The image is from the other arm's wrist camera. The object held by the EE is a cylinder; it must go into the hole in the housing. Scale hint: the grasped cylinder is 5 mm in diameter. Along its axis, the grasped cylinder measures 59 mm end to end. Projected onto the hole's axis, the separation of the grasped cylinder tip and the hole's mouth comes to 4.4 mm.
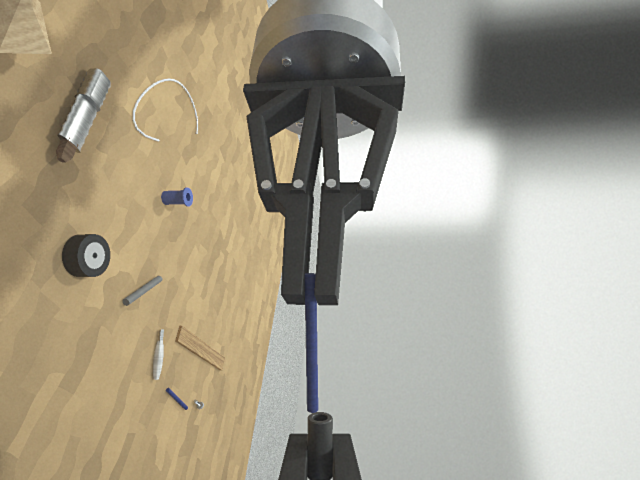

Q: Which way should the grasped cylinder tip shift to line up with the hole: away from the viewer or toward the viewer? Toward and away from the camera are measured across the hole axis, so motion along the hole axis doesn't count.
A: away
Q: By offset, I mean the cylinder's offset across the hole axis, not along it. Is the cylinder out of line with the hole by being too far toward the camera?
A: Yes
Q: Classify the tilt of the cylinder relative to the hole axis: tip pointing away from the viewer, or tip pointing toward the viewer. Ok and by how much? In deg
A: away, 5 degrees
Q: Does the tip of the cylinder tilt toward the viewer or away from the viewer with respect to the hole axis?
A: away
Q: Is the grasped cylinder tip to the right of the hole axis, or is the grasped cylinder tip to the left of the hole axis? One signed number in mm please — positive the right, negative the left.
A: -3.2
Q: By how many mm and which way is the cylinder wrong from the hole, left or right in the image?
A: 3.2 mm left
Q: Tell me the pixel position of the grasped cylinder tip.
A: (312, 409)
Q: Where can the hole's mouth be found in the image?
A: (320, 417)
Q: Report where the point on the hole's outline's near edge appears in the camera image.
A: (320, 420)
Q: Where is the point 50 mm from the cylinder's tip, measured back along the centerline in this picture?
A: (310, 295)
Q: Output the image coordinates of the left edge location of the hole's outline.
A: (312, 417)
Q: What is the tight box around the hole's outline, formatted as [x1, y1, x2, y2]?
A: [312, 413, 327, 420]
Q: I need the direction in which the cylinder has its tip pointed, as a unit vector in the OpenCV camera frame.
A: [0.01, 1.00, 0.08]
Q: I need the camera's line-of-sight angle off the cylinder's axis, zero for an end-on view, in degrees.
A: 61 degrees
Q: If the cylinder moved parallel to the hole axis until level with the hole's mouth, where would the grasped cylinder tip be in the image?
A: (312, 419)
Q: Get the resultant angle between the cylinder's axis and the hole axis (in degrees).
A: 5 degrees
